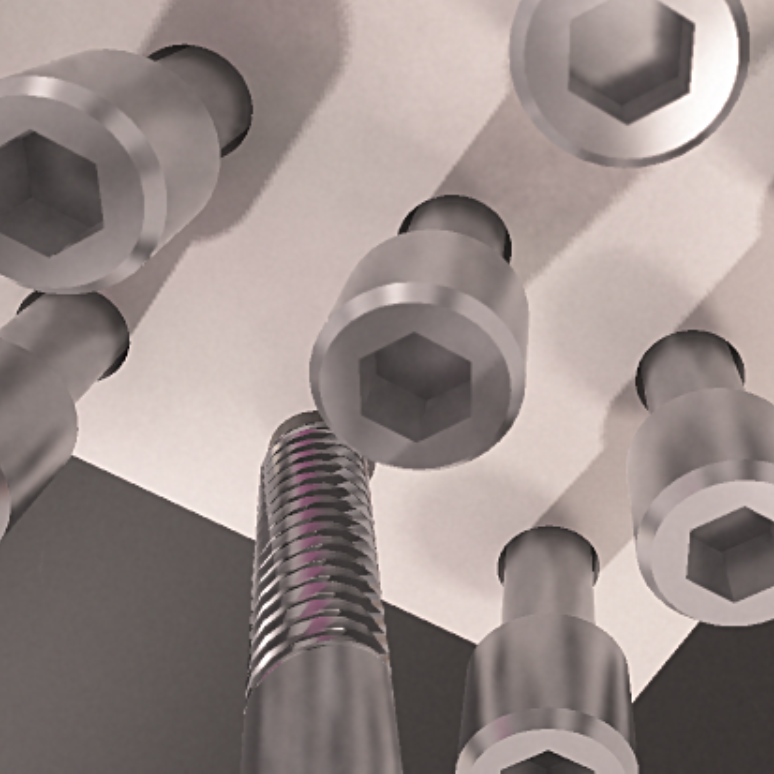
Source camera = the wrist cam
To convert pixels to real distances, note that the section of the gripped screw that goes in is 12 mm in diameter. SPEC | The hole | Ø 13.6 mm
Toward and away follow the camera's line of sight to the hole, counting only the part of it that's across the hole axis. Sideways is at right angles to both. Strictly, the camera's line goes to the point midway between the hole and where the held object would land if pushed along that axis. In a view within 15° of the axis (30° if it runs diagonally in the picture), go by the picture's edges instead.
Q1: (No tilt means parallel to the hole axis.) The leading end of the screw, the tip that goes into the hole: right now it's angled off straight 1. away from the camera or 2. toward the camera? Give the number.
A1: 1
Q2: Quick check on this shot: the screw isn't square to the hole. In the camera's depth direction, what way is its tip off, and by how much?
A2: Away from the camera, 8°
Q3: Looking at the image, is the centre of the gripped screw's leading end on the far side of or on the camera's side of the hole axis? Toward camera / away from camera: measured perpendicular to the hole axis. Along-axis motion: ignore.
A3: Camera's side
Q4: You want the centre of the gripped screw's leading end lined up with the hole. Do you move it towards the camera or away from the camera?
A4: Away
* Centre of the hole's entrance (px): [322, 457]
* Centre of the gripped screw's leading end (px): [314, 463]
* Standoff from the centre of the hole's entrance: 6.5 mm
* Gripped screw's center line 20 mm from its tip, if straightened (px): [252, 611]
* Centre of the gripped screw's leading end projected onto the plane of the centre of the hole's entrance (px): [329, 427]
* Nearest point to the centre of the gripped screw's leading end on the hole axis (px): [306, 494]
